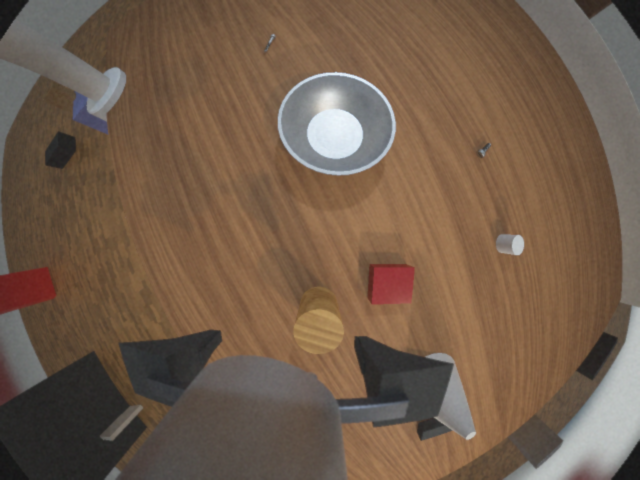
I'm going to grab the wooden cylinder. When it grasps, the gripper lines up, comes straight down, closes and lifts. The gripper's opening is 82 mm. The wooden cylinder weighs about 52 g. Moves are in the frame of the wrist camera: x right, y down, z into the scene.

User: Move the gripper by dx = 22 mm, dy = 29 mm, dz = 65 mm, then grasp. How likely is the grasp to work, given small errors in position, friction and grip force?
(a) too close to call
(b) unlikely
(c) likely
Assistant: a

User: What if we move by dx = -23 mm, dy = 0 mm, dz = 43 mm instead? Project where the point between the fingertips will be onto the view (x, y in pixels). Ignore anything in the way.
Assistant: [264, 317]

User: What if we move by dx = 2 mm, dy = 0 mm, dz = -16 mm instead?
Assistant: [284, 353]

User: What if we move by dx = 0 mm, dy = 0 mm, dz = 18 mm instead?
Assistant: [289, 330]

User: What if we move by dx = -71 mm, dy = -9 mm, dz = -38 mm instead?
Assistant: [145, 337]

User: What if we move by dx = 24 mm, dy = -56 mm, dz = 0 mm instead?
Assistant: [325, 248]

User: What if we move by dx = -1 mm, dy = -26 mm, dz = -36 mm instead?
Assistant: [269, 320]

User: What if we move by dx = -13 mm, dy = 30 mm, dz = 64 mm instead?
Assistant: [282, 341]
